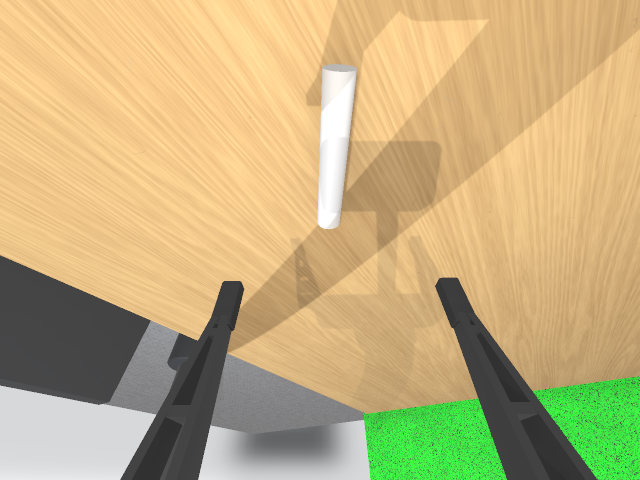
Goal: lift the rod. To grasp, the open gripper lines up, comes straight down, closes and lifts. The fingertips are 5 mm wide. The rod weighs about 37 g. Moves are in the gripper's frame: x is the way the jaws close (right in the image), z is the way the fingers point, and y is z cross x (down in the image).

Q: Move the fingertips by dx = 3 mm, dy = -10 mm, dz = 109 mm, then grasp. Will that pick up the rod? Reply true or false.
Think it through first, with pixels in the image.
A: Open fingertips: (274, 160) and (397, 157)
Their height above the table: 8 mm
Way in: clear.
The fingers overlap it by 13 mm from their tips.
Width at the pads: 20 mm
Once gripped, the pads press on it head-on.
Weight: about 37 g
Center of mass: (332, 161), 1 mm horizontally from the middle of where it's gripped
The pads can hold that.
Answer: true

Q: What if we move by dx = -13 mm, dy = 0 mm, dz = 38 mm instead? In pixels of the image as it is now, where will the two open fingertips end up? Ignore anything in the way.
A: (235, 233) and (394, 230)

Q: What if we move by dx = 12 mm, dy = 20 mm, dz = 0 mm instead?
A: (273, 305) and (447, 303)
